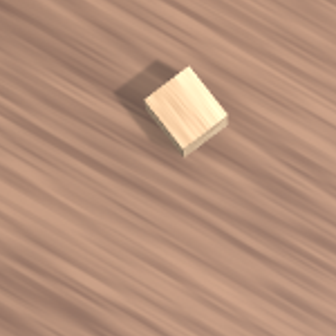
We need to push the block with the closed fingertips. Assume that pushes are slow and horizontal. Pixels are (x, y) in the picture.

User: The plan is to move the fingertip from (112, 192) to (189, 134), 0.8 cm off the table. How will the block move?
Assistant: It slides, and turns counterclockwise by about 25° (seen from above).
